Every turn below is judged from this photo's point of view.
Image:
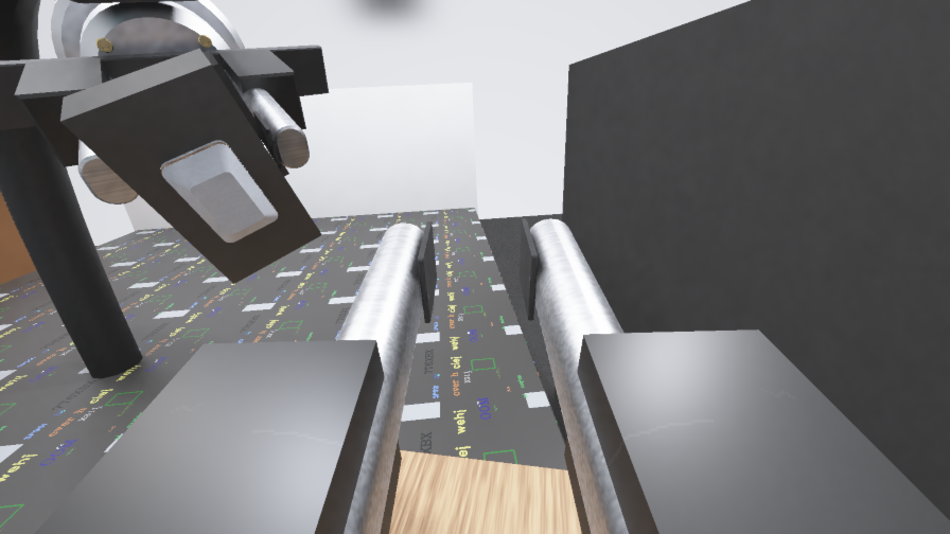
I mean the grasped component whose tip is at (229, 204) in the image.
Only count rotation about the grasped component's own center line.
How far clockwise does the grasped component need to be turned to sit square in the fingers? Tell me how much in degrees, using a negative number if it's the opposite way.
16
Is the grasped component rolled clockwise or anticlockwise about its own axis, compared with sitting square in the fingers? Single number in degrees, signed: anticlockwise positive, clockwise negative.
16
